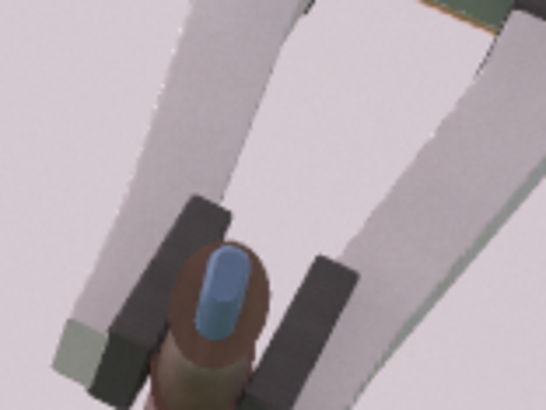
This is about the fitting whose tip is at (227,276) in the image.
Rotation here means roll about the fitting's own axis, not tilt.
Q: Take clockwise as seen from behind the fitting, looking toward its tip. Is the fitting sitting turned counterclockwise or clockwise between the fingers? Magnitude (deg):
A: clockwise, 13°
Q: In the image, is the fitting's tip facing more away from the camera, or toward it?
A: toward
